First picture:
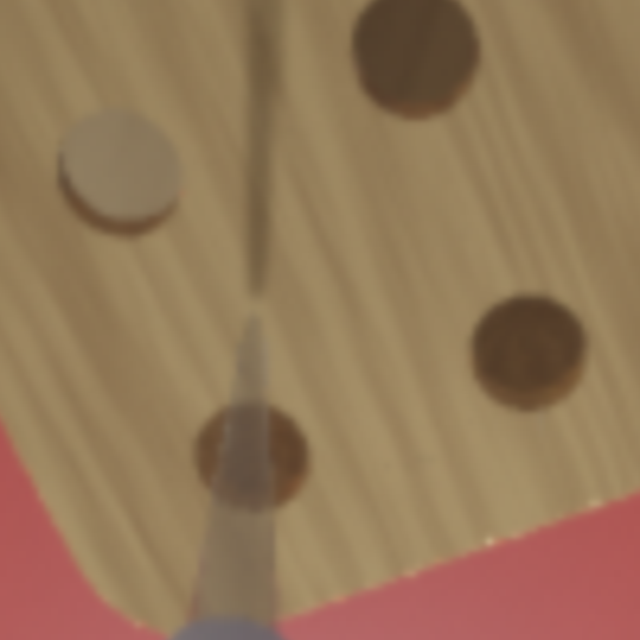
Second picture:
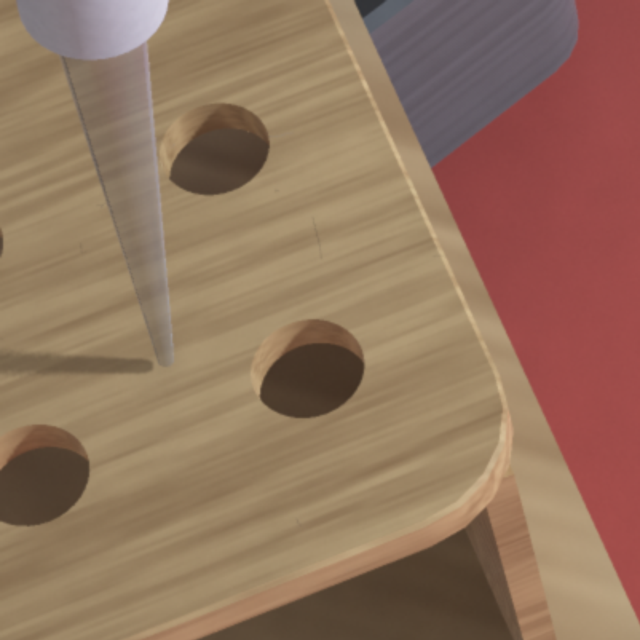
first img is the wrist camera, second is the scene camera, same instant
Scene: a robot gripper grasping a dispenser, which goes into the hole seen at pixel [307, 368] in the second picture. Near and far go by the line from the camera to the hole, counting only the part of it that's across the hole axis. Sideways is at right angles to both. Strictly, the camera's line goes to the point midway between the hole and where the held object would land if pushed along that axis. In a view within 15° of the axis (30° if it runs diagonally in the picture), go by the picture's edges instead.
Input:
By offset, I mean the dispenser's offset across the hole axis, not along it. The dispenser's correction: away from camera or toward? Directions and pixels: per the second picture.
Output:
Toward the camera.

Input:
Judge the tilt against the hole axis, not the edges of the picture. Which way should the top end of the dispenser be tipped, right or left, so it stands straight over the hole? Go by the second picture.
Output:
It should be tipped left.

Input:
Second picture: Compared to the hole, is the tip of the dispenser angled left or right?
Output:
Left.

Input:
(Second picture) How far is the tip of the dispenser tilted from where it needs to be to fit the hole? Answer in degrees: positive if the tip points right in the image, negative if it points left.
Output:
-6°

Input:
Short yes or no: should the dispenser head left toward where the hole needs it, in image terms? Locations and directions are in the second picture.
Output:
No
